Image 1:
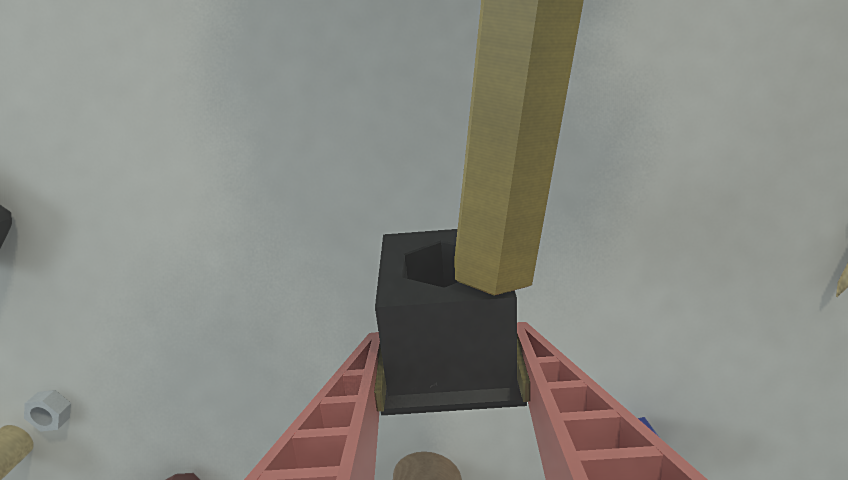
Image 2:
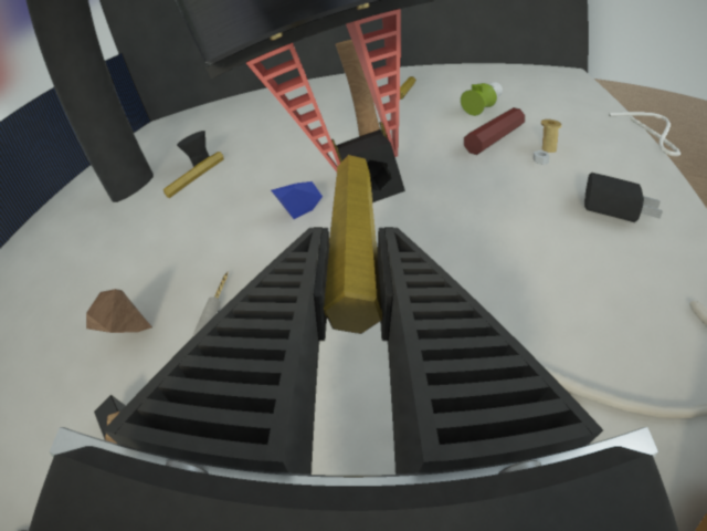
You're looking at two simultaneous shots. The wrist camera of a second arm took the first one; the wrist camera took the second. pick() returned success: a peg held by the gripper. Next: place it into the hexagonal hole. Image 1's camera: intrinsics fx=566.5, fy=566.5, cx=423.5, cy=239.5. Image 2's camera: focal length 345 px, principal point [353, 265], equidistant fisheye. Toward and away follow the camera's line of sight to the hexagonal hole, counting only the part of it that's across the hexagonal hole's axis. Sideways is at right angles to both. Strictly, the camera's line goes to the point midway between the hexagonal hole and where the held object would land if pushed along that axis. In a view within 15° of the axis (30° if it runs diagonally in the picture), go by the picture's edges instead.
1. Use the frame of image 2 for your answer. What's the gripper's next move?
Swing the peg's rear end 8° right, pivoting on its tip. Turn it 3° counterclockwise, as seen from its rear end. Shift the peg 7 mm right and 8 mm farther from the camera. Then push it straight in.

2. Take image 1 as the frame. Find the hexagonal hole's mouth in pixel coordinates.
[442, 262]

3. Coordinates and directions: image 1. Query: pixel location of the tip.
[491, 274]

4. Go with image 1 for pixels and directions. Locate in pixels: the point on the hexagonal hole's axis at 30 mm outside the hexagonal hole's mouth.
[430, 97]

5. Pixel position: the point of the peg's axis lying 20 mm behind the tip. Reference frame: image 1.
[507, 162]

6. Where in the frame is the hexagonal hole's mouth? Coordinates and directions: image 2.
[374, 175]

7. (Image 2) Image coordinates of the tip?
[353, 169]

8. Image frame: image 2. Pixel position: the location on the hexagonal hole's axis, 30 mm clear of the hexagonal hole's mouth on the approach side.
[389, 201]

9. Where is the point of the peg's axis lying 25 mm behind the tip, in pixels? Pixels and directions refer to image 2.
[353, 193]

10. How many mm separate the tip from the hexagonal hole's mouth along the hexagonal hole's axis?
1 mm

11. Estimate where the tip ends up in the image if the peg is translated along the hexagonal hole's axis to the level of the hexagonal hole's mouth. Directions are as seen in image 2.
[353, 168]

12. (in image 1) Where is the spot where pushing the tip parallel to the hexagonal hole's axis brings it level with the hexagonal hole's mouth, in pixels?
[491, 279]

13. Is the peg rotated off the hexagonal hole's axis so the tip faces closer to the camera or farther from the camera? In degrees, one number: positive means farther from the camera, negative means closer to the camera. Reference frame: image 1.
-1

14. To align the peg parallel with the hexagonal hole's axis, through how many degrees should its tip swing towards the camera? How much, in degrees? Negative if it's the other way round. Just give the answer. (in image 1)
-1

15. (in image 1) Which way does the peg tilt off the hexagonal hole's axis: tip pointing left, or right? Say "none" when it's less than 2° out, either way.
left

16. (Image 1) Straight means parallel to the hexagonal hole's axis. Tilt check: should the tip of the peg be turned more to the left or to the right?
right
